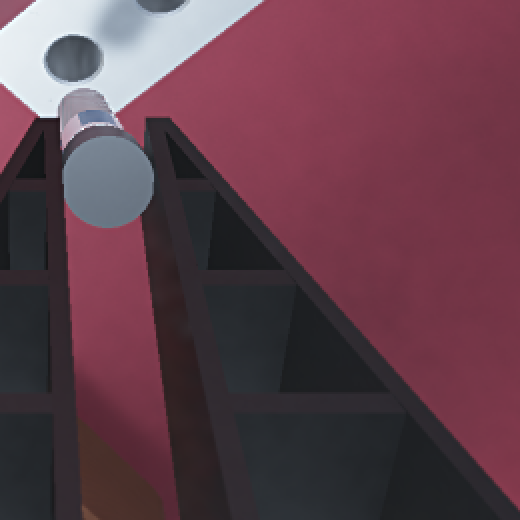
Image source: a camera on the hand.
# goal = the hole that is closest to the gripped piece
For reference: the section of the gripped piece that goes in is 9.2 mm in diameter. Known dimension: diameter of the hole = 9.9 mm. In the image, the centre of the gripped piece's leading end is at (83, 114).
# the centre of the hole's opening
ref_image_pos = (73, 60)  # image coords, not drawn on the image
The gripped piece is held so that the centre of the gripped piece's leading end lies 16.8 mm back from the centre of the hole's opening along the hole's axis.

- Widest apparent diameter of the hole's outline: 55 px
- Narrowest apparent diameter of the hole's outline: 47 px
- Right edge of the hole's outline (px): (101, 58)
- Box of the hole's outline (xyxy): [46, 36, 101, 83]
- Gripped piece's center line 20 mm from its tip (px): (92, 138)
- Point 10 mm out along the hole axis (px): (76, 91)
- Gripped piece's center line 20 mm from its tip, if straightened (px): (90, 192)
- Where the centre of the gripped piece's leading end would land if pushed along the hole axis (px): (79, 61)

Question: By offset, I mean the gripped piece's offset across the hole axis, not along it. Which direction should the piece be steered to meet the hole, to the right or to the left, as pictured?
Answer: It should be steered to the left.

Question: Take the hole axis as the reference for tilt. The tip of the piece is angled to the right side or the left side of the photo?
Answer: It is angled to the left side.

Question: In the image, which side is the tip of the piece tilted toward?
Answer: Left

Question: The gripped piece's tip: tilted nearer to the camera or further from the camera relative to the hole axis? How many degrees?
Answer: 25° further

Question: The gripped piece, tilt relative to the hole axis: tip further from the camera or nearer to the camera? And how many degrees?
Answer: 25° further
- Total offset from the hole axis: 1.0 mm
